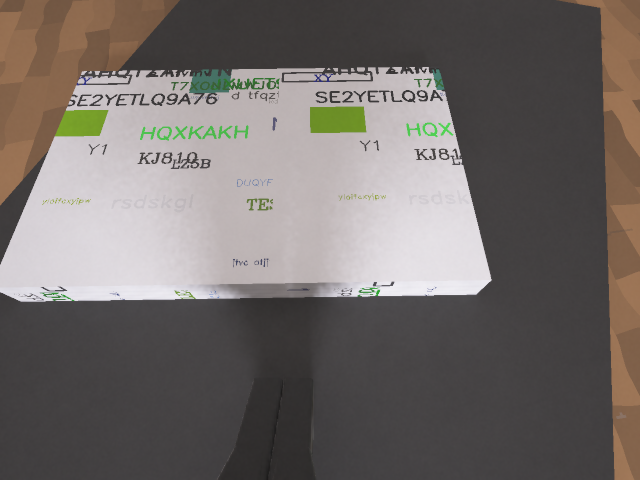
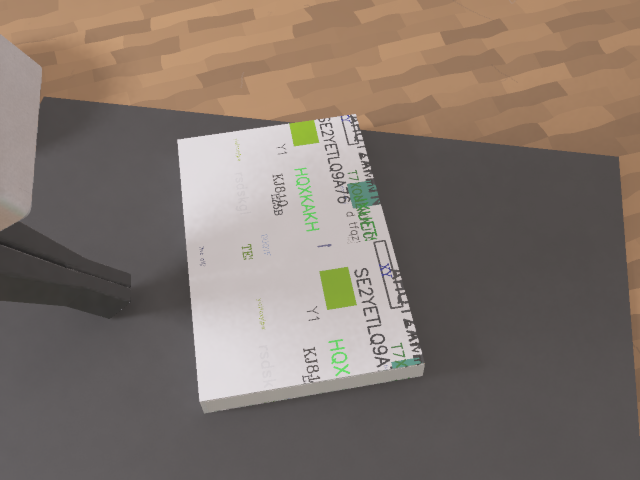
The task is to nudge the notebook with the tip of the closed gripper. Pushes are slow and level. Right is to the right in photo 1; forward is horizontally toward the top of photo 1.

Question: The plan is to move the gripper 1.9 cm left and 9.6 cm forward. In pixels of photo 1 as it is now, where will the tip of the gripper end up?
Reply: (247, 135)

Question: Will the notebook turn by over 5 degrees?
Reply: No.

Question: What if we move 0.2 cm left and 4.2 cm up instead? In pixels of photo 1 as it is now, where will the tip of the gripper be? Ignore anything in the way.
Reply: (249, 387)

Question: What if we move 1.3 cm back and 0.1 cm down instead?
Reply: (282, 463)

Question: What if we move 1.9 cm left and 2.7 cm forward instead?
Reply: (226, 309)

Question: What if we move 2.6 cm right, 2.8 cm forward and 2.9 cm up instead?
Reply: (391, 264)

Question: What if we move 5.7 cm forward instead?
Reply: (291, 221)
